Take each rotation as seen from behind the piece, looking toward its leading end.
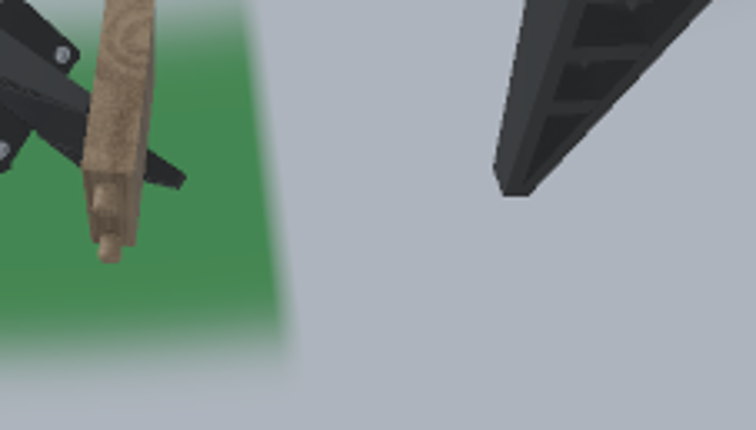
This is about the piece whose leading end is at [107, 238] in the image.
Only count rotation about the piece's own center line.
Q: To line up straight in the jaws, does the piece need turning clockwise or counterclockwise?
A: Clockwise
